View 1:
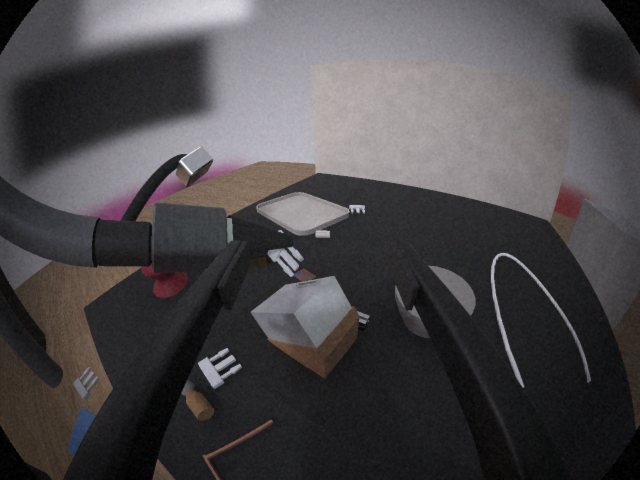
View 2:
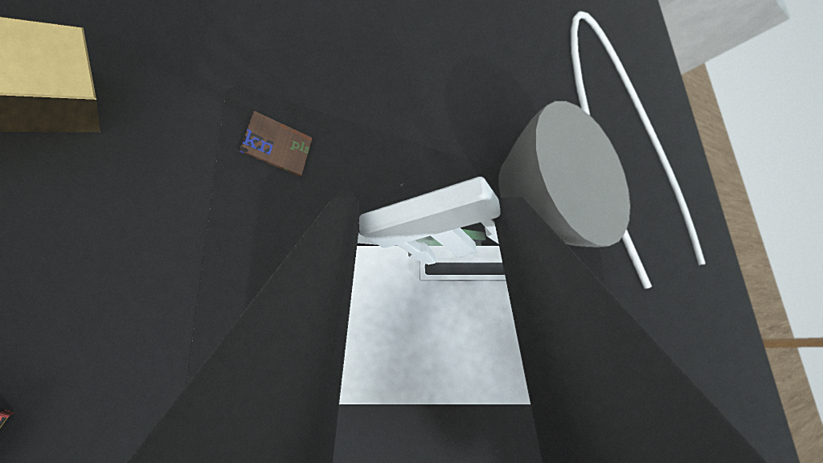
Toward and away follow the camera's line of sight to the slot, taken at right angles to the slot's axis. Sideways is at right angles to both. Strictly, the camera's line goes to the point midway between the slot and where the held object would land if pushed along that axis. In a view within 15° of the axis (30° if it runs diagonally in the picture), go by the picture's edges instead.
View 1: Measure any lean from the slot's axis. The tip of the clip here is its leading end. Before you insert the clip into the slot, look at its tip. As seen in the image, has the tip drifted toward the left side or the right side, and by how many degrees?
The right side, 12 degrees
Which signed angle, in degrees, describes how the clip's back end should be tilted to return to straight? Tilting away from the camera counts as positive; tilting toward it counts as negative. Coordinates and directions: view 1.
-25°
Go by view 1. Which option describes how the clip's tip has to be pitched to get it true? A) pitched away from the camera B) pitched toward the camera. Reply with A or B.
A
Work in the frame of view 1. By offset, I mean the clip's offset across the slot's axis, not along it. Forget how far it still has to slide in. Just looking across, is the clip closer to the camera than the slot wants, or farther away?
farther away
